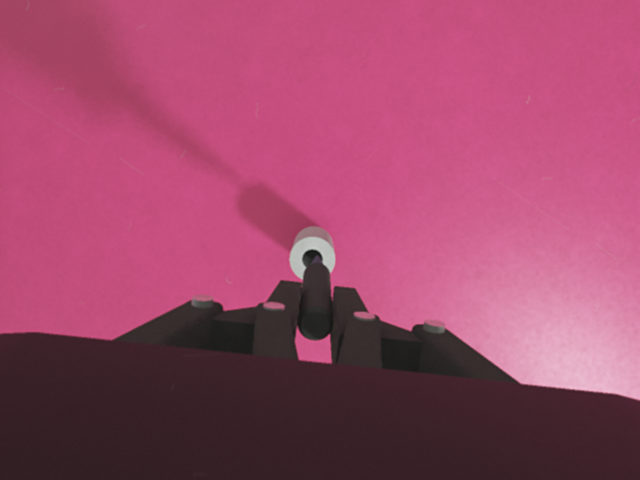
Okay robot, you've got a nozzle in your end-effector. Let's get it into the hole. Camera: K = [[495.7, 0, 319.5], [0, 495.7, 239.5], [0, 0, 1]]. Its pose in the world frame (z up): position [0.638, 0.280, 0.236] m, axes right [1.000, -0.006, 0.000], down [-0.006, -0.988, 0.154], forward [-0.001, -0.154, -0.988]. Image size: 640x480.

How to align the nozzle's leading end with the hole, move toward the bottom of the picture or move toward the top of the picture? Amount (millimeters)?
2.9 mm down
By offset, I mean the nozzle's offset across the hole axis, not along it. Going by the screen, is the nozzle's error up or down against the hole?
The error is up on the screen.
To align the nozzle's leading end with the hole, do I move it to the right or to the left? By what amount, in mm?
2.1 mm left
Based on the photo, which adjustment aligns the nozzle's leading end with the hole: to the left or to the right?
Left
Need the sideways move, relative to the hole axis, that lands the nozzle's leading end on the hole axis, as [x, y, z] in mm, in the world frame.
[-2.1, -2.9, 0.0]
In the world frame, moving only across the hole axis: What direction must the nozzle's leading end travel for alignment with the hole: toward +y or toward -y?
-y
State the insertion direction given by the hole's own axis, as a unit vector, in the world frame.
[0.00, 0.00, -1.00]
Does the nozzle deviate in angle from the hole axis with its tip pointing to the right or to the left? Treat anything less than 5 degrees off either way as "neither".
neither
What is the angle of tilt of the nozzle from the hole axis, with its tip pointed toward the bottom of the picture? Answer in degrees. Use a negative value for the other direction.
-2.9
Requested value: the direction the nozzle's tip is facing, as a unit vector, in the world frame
[0.00, 0.05, -1.00]
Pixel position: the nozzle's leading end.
[317, 257]
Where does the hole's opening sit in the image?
[312, 259]
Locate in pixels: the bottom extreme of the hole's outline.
[312, 269]
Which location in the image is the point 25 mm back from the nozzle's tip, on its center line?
[316, 274]
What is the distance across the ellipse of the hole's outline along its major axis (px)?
21
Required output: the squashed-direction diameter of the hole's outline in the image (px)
20
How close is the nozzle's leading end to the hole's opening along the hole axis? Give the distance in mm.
Unclear when looking along the axis: roughly 4 to 26 mm. A side view would help.
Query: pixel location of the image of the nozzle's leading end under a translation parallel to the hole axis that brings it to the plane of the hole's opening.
[317, 252]
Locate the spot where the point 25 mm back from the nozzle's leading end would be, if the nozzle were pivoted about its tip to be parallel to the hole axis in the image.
[317, 270]
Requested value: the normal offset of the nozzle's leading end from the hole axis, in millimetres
3.6
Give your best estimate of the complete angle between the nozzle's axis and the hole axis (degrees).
2.9
